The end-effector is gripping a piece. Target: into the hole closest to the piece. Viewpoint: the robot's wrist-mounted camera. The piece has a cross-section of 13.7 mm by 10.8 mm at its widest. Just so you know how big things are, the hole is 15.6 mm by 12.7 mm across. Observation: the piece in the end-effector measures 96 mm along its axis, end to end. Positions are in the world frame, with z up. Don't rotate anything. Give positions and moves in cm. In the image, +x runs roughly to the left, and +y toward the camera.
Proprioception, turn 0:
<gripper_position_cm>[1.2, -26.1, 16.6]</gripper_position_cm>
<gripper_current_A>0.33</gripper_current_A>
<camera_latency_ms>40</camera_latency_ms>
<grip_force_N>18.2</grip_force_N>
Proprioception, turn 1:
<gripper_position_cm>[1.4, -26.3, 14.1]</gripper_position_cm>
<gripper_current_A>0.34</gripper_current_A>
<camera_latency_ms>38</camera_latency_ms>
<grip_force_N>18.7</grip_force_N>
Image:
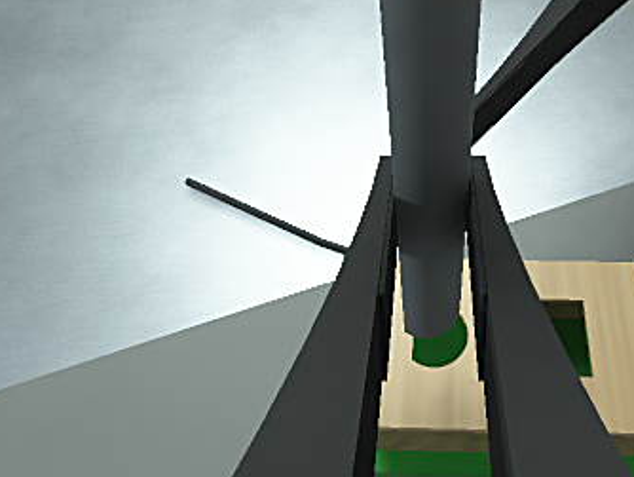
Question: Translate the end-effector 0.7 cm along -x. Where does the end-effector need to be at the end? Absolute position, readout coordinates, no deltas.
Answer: [0.7, -26.3, 14.1]

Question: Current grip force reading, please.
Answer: 18.7 N

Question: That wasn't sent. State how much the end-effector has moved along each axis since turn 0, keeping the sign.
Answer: [0.2, -0.2, -2.5]

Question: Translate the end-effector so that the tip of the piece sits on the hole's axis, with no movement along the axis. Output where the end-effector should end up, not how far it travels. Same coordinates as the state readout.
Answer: [1.3, -26.9, 14.1]
